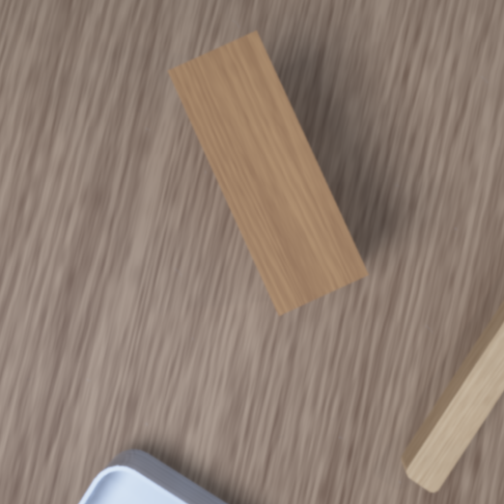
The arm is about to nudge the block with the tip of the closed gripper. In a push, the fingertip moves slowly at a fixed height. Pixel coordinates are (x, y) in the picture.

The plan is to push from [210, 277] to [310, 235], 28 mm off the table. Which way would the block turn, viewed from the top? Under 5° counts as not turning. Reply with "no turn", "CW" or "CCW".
CCW

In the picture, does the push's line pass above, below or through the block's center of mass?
Below it

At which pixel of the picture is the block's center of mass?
[272, 180]
